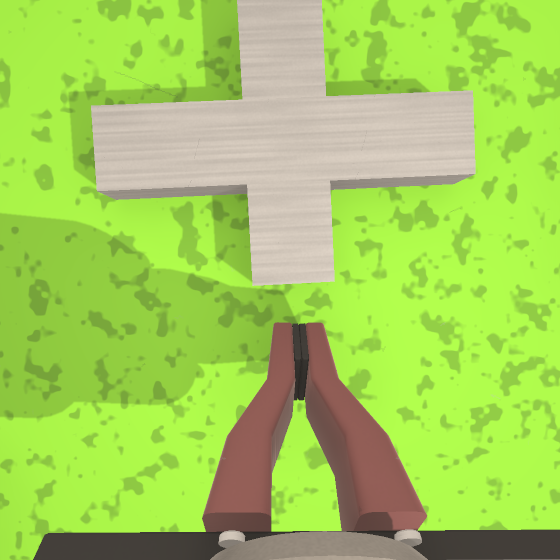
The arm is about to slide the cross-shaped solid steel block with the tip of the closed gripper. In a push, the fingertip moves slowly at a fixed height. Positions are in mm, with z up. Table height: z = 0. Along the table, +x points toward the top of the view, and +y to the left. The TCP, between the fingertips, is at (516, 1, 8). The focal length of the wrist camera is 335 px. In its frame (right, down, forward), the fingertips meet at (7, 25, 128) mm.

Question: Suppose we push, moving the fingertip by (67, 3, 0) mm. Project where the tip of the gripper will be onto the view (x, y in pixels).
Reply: (289, 168)

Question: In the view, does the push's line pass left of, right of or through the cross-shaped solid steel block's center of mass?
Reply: Through it

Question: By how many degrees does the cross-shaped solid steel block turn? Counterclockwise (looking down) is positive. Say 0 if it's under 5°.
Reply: 0
